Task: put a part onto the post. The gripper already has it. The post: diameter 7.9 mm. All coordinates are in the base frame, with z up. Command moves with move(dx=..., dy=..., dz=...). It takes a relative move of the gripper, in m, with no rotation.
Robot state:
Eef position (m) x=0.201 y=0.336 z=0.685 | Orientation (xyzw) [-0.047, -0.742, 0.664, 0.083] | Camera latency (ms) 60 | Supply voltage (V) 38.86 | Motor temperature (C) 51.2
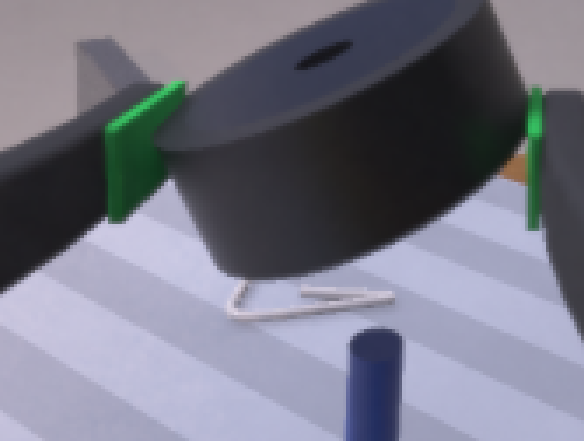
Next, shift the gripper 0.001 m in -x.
move(dx=-0.001, dy=0.000, dz=0.000)
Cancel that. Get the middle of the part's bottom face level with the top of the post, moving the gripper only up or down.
move(dx=0.000, dy=0.000, dz=-0.027)
